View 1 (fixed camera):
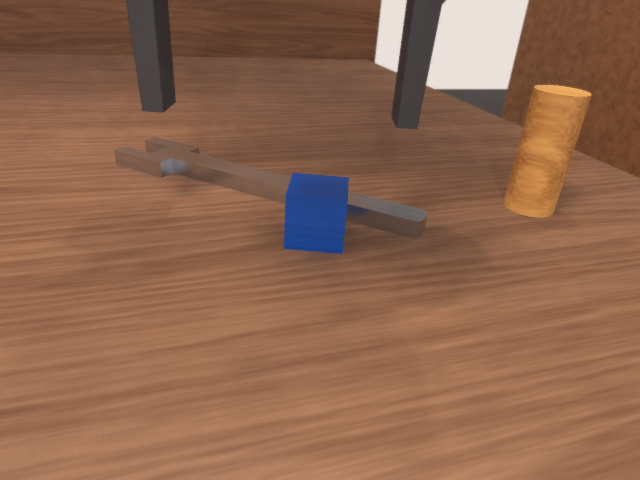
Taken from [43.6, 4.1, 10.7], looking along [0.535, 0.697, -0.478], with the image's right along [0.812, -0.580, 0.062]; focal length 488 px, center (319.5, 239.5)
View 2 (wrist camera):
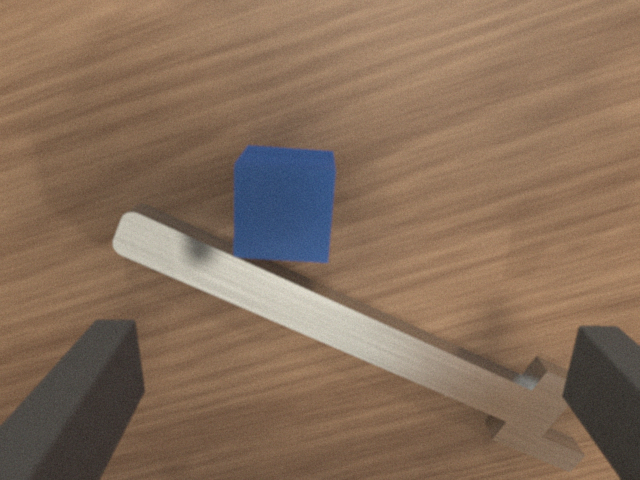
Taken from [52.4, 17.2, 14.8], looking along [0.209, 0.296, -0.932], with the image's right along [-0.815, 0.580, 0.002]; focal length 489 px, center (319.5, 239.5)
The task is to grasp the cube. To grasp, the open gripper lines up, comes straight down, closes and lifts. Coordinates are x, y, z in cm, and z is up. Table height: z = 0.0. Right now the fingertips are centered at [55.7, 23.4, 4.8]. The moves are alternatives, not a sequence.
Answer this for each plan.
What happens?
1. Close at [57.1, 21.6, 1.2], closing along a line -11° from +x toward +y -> It slips out as the fingers close.
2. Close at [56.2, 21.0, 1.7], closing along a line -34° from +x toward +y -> It's held firmly, and lifts cleanly.
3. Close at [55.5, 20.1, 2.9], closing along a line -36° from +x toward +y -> The fingers miss it, and close on air.
